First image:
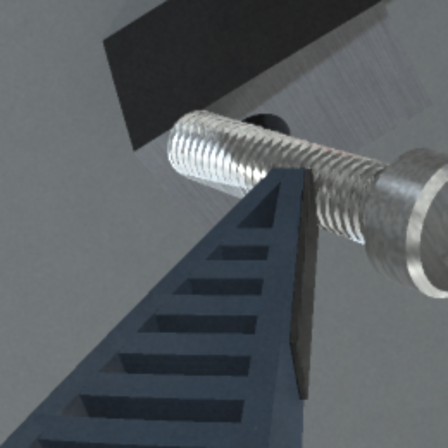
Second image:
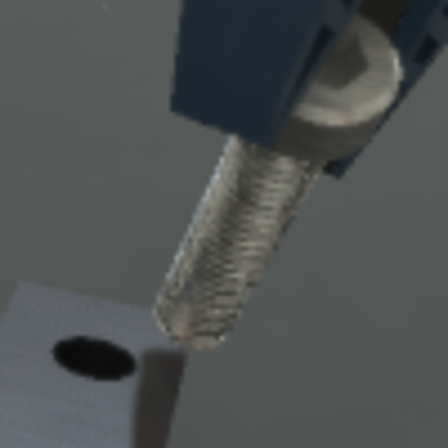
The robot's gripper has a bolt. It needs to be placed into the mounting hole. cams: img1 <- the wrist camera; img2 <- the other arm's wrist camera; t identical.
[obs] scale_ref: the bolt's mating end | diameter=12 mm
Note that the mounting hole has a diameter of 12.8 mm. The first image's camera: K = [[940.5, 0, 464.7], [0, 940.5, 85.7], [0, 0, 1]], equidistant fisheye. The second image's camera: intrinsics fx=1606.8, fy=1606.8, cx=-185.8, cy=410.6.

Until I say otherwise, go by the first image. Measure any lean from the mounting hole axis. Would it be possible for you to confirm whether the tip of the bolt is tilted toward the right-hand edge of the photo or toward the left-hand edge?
It is tilted toward the left-hand edge.

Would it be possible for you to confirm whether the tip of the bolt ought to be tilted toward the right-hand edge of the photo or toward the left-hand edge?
It ought to be tilted toward the right-hand edge.

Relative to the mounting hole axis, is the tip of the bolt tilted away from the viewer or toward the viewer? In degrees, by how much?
away, 12.8°

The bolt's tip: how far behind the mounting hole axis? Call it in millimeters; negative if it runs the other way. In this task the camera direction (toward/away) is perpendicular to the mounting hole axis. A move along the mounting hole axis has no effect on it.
-10.7

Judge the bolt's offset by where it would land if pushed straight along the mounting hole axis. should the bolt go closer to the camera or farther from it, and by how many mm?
farther from the camera, 10.7 mm
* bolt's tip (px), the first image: (194, 143)
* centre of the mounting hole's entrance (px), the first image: (258, 141)
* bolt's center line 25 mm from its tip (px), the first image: (285, 174)
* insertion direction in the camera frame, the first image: [-0.45, -0.55, 0.71]
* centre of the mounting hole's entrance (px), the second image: (94, 358)
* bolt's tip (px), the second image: (192, 317)
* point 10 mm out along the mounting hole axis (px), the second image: (108, 299)
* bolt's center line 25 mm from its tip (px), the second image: (239, 223)
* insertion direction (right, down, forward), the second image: [-0.10, 0.84, 0.53]
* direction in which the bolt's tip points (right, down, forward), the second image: [-0.05, 0.46, 0.89]
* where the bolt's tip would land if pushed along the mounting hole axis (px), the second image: (183, 351)
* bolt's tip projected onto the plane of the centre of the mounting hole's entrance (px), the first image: (186, 123)
